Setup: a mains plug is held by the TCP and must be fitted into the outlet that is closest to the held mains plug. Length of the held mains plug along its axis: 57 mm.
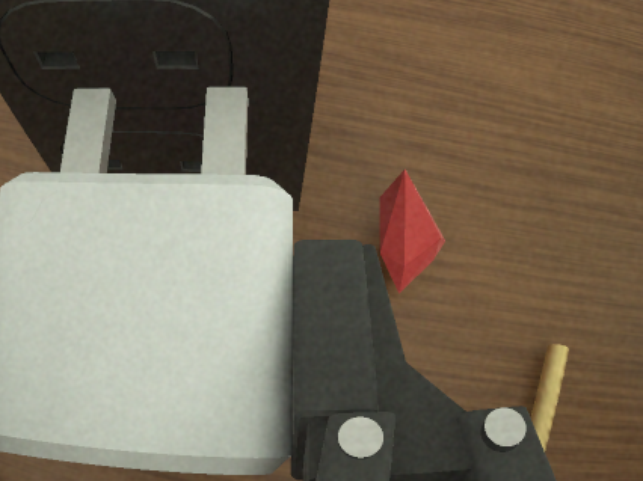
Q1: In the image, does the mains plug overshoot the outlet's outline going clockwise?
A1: No.

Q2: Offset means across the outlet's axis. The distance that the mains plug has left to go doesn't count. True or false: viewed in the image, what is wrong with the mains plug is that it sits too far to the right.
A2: True

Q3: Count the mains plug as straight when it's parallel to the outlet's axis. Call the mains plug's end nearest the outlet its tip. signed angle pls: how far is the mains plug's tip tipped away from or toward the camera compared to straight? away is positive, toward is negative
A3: -3°

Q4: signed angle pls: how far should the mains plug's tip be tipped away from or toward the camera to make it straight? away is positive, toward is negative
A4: +3°

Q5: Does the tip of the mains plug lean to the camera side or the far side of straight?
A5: It leans to the camera side, by 3°.

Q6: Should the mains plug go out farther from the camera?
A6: Yes

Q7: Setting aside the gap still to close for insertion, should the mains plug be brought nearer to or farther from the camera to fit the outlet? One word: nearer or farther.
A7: farther

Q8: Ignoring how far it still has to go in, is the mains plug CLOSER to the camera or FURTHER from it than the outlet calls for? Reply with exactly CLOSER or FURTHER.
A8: CLOSER
